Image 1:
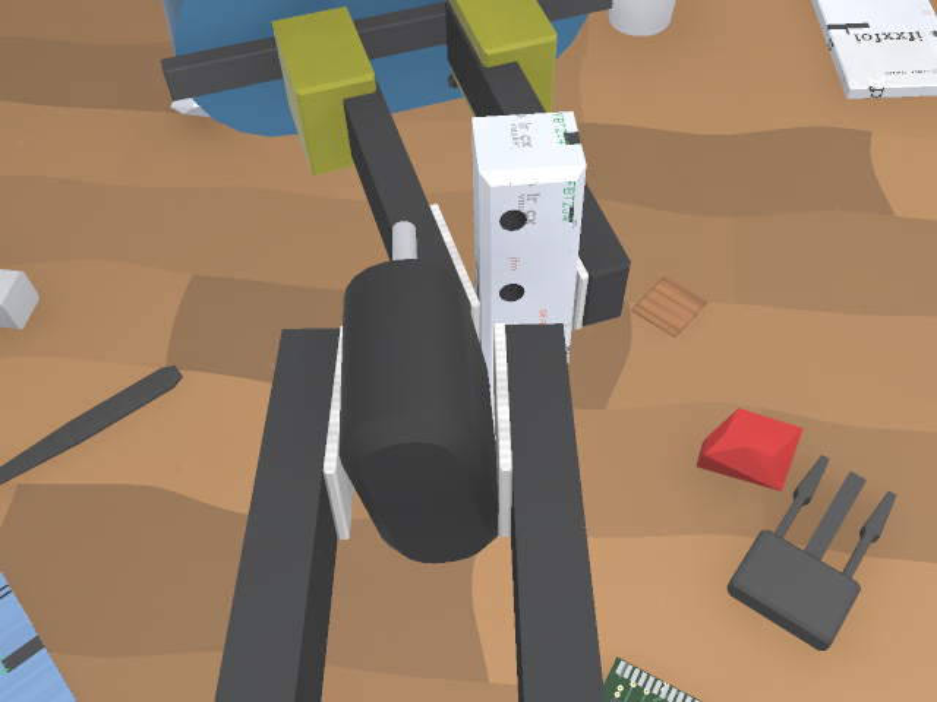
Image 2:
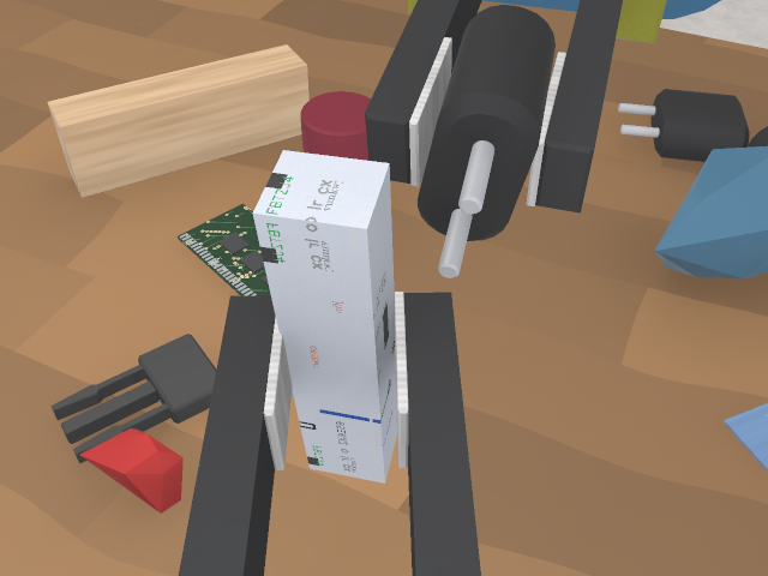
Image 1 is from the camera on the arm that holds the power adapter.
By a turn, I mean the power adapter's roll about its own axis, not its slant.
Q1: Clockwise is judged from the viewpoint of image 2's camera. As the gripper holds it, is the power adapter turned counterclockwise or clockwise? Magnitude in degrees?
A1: 10.6° clockwise
